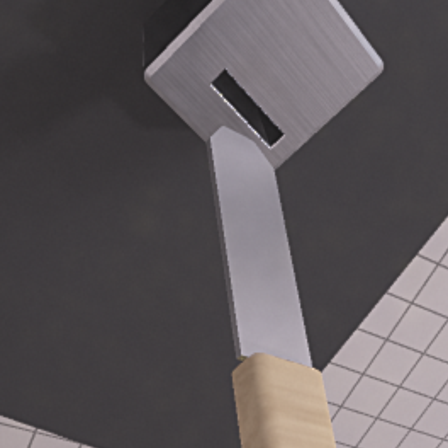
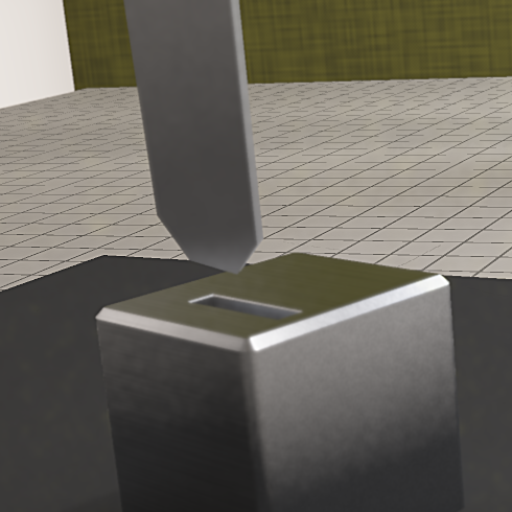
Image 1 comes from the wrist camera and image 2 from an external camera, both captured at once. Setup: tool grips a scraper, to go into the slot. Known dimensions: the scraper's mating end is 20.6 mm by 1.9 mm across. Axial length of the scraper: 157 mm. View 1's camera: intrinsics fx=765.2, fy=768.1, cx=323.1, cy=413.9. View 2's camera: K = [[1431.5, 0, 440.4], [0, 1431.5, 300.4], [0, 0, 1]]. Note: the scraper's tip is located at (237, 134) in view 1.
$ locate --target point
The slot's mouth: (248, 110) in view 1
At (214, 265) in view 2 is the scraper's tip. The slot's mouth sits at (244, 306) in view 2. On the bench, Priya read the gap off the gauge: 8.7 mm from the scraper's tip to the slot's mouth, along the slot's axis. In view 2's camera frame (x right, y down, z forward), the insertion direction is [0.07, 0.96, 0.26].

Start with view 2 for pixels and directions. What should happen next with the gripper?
Tilt the scraper's back end 21° to the far side, pivoting on its tip. Turn it 14° clockwise, as seen from its back end. Move the scraper 4.4 mm right and 3.1 mm to the far side. Then push it straight in.
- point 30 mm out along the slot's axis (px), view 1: (262, 153)
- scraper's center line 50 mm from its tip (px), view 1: (262, 281)
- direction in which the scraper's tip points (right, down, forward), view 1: [-0.17, -0.87, 0.46]
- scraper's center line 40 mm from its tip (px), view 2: (187, 56)
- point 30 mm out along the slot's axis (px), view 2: (226, 139)
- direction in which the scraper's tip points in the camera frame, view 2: [0.02, 0.81, 0.58]
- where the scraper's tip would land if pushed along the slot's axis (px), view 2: (219, 313)
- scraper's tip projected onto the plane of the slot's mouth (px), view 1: (234, 122)
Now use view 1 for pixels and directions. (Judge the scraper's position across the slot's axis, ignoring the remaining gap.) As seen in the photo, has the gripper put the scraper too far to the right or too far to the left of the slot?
It has put it too far to the left.
